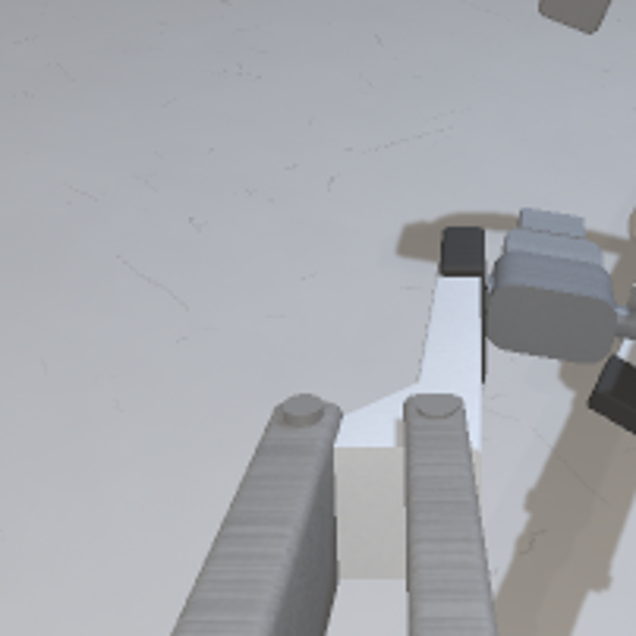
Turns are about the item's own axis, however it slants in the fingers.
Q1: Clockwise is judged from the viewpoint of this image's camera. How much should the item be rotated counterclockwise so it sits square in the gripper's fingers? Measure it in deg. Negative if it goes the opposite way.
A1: 9
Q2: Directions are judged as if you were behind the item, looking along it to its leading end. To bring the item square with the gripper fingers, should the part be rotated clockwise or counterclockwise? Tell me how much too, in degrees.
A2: 9° counterclockwise
